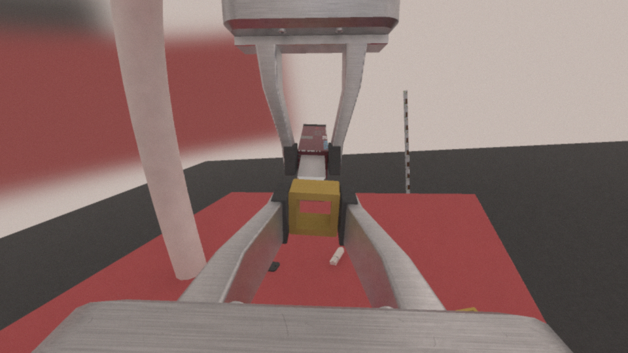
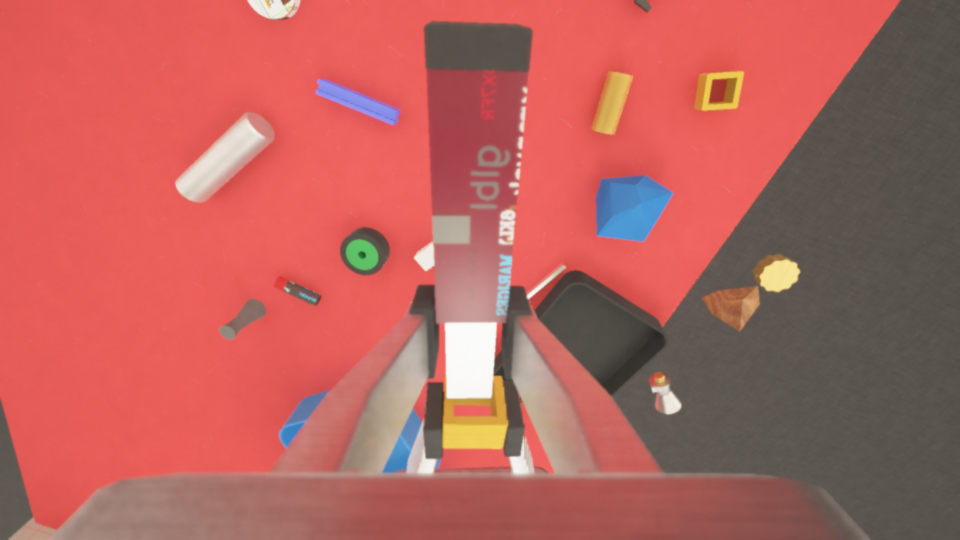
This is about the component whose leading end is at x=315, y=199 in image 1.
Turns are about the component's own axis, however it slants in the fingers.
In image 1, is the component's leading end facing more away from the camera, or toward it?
away

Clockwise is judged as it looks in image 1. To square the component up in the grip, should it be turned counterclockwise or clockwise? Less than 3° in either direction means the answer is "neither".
neither
